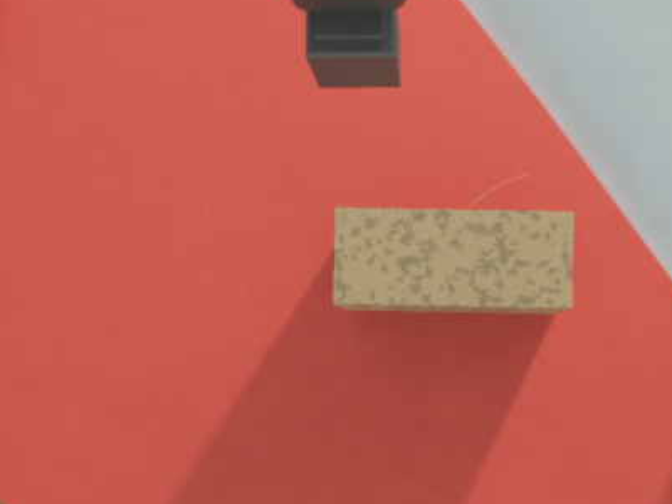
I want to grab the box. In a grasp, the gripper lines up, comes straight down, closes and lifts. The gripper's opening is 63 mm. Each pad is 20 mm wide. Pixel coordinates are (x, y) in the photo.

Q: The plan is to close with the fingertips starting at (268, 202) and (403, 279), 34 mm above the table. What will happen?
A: A finger hits the box on the way in.
